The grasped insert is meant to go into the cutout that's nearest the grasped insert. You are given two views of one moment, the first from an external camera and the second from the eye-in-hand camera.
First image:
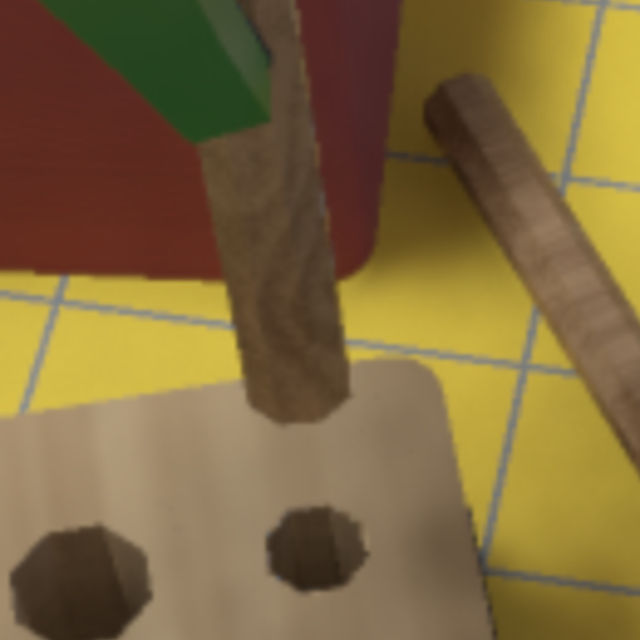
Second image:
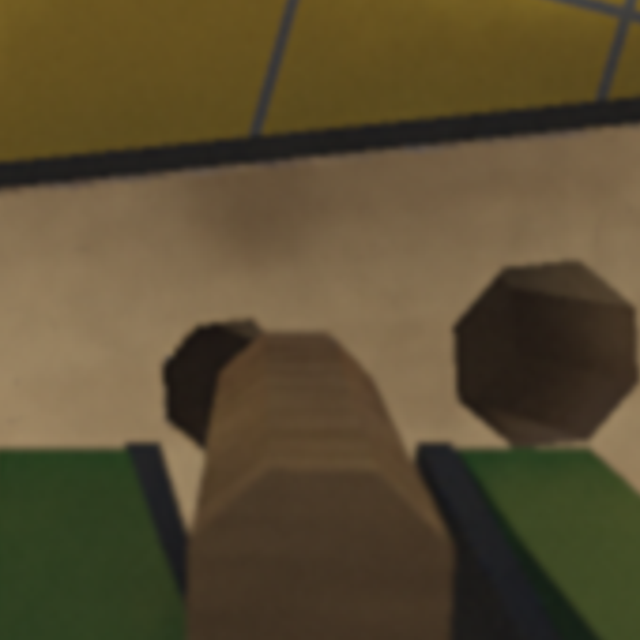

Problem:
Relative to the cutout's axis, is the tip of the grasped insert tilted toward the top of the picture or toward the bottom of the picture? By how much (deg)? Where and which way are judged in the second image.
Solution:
1° up
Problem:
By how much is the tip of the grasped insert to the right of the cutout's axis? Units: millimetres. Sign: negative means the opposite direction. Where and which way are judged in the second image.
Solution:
-0.5
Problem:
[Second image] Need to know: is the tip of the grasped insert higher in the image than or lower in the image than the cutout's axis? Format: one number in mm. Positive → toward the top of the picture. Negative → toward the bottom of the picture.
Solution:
1.2
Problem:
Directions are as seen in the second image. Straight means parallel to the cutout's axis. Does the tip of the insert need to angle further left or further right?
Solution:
Further left
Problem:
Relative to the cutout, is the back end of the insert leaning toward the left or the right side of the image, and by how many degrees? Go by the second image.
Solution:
Toward the left side, 10 degrees
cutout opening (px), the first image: x=315, y=547
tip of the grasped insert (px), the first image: x=299, y=386
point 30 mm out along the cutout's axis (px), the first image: x=283, y=377
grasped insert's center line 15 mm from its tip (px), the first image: x=278, y=266
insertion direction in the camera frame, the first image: [-0.02, 0.45, 0.89]
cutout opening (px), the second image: x=229, y=386
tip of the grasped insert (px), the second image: x=294, y=405
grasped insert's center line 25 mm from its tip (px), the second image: x=300, y=453
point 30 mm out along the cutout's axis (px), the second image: x=309, y=427
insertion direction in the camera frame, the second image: [0.00, -0.16, 0.99]
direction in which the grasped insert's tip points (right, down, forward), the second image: [0.18, -0.17, 0.97]
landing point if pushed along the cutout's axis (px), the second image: x=222, y=370
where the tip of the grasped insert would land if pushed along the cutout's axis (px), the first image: x=327, y=542
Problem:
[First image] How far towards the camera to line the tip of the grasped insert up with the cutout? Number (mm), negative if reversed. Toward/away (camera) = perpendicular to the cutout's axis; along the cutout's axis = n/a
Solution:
0.4
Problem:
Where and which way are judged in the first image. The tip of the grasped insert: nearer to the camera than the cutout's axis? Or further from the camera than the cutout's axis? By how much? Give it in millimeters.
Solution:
0.4 mm further
